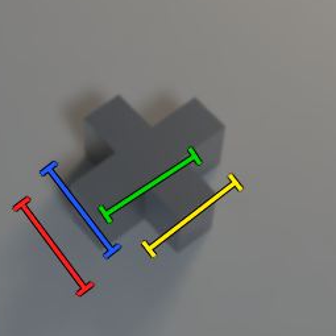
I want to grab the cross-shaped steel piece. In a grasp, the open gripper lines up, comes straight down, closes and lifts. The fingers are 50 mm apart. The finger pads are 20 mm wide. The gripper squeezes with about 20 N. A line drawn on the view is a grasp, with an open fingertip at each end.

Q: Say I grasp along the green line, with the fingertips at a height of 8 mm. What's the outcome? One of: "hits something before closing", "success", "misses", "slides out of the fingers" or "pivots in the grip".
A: hits something before closing
